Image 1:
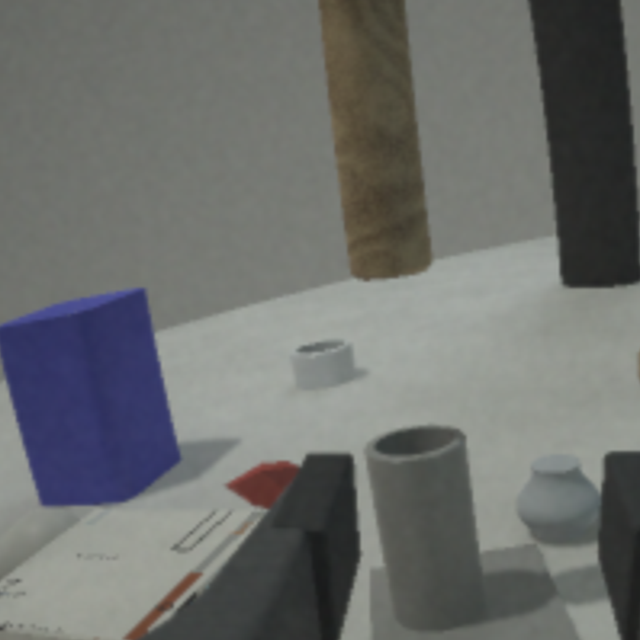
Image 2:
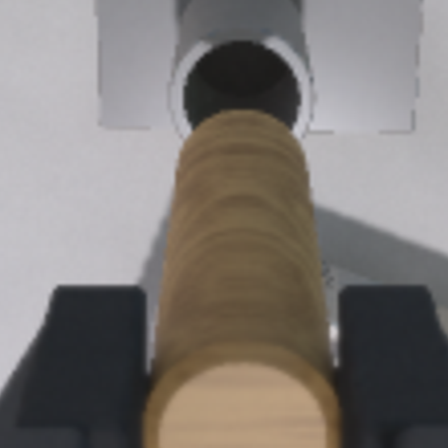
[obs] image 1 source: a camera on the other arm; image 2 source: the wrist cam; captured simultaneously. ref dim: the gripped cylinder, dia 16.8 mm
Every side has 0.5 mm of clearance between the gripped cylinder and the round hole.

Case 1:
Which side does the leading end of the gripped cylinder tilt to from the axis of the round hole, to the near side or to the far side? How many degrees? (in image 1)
0°
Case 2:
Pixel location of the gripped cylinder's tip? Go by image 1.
[392, 274]
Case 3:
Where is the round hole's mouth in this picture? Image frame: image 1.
[414, 441]
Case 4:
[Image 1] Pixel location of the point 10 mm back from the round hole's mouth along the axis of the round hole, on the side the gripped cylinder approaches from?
[408, 396]
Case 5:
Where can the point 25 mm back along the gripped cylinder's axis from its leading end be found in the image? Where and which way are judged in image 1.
[377, 152]
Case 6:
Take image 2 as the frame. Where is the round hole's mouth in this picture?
[241, 99]
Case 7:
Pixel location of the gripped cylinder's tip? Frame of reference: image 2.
[242, 170]
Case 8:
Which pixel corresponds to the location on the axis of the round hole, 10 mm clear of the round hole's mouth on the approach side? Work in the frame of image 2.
[242, 117]
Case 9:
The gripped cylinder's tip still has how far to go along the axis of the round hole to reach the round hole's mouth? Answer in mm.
36.1 mm
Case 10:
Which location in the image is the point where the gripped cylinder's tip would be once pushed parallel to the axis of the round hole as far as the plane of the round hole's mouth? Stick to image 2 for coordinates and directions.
[241, 99]
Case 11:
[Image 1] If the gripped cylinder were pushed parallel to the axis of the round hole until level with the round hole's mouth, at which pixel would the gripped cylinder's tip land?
[414, 440]
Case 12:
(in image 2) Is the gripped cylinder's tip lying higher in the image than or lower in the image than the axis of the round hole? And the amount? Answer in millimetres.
0.0 mm
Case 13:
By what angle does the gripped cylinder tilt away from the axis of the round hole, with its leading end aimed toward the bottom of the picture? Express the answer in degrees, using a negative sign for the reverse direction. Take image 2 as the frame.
0
